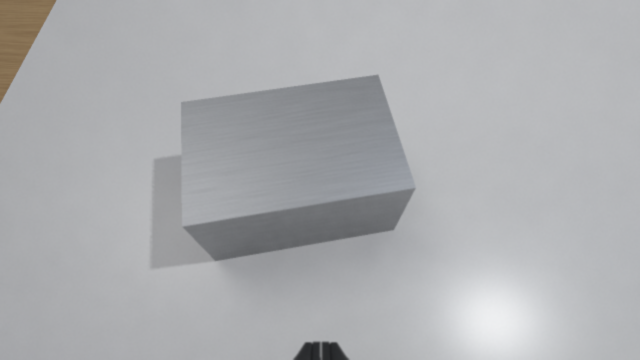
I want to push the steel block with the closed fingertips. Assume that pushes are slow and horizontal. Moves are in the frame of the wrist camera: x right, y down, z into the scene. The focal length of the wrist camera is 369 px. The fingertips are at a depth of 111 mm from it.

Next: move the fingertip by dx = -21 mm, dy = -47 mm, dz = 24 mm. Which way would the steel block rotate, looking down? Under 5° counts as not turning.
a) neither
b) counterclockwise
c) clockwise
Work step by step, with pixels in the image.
The push goes from (321, 357) to (262, 197).
In the image, it goes mostly up.
The center of mass is at (294, 170). Projected to the push's height, it's at (292, 156).
The push's line passes left of the center of mass.
Pushing up, left of the center of mass, turns it clockwise.
Answer: c
